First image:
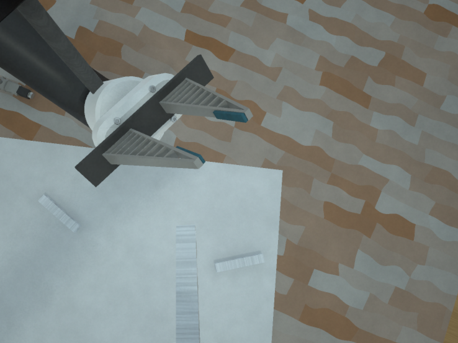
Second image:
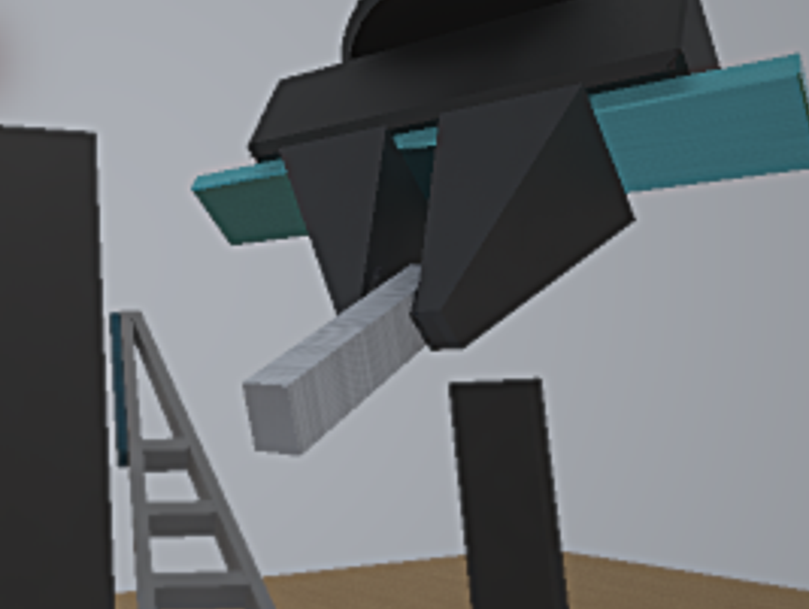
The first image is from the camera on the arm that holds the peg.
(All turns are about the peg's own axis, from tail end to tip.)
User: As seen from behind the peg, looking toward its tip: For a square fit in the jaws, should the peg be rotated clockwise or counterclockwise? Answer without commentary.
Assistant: Clockwise
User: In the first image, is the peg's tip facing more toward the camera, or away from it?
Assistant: Away
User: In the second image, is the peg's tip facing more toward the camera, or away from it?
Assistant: Toward
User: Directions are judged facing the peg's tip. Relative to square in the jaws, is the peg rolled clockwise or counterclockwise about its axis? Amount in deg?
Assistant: Clockwise, 4°
